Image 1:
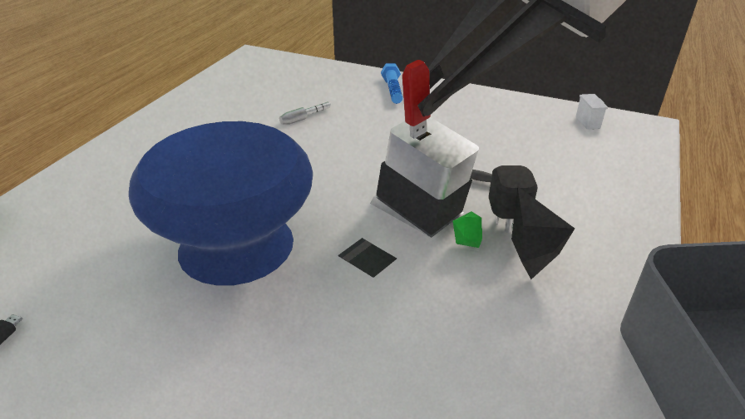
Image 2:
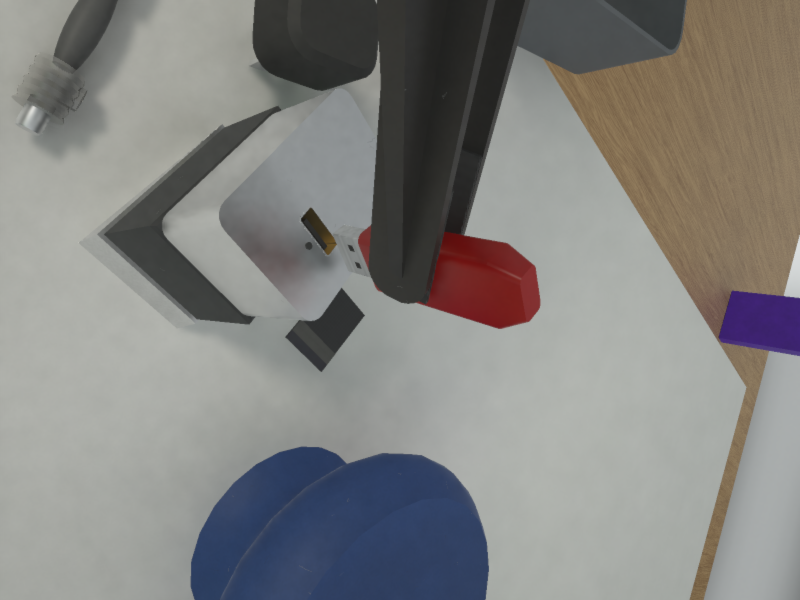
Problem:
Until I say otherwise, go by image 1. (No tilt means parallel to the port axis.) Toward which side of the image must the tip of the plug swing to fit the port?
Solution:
Left

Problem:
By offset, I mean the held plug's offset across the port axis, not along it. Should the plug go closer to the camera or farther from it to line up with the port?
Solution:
Farther

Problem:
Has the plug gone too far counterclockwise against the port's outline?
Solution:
No

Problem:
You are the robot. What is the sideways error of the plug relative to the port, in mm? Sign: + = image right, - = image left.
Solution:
-3 mm

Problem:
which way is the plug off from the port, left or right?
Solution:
left

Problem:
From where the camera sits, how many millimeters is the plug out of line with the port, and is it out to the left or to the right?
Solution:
3 mm, to the left
